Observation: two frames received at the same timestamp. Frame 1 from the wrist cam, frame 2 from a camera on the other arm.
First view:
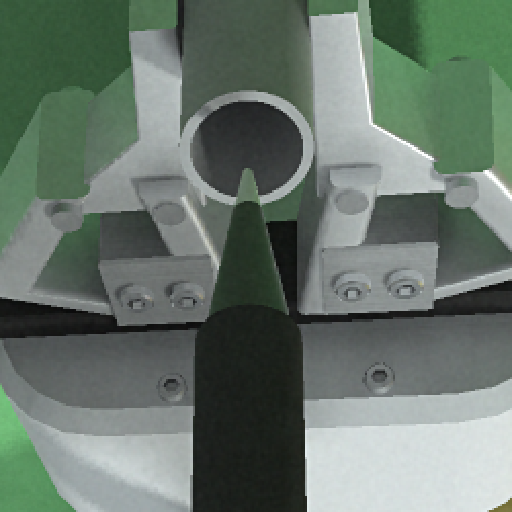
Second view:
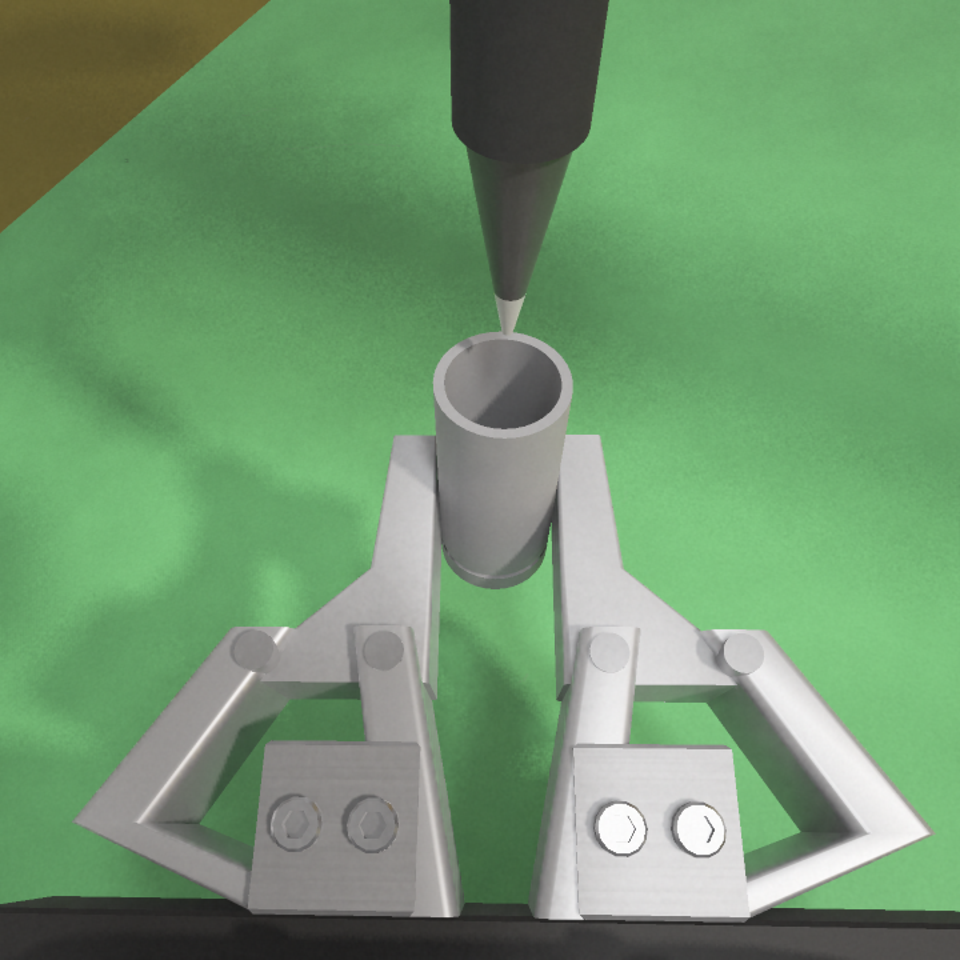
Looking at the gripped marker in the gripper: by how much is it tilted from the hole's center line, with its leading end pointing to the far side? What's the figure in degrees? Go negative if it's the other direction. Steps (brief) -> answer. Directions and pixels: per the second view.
If it were straight, the gripped marker would be seen about 45° from end-on
It's seen about 44° from end-on
Its rear end leans 45 - 44 = 1° to the near side, so its leading end points to the far side
=> 1
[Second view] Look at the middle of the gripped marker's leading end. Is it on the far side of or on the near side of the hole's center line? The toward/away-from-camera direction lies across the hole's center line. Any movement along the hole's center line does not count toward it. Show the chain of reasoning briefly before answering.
The second view: leading end at [507, 331], hole at [502, 382]
The first view: leading end at [247, 172], hole at [246, 151]
Let g be the gap along the axis, d the offset away from the second view's camera, and s the offset to the right in the second view
s ≈ 0.2 mm
In the second view it looks 5.4 mm out along the axis: 0.66 g + 0.75 d = 5.4
In the first view it looks 2.1 mm out along the axis: 0.64 g - 0.77 d - 0.03 s = 2.1
Solving: g = 5.8 mm, d = 2.1 mm
=> far side
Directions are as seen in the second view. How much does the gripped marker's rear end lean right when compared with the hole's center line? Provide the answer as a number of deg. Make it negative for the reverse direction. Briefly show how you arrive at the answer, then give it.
Leading end at [507, 331]
30 mm back along its center line: [525, 53]
If it were straight, that would be at [523, 50]
The difference has a component of 2.1 px right
At about 13.17 px/mm, that's 2.1 / 13.17 = 0.2 mm
Its rear end leans asin(0.2 / 30) = 0° that way
=> 0
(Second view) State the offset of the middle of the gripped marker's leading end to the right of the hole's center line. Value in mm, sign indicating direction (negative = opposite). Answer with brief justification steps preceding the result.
Leading end at [507, 331], hole at [502, 382]
Gap along the axis ≈ 5.8 mm
Pushed straight in, it lands at [505, 368]
Its miss has a component of 1.5 px right
Scale that way ≈ 8.88 px/mm
Offset = 1.5 / 8.88 = 0.2 mm
=> 0.2
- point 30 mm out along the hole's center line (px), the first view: [246, 352]
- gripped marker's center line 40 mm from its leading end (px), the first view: [248, 465]
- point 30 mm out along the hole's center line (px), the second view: [516, 136]
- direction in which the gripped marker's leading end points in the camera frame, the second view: [-0.01, 0.54, 0.84]
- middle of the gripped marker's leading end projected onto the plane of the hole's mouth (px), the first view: [247, 135]
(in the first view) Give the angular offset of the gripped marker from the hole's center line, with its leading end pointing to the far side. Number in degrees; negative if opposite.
-1
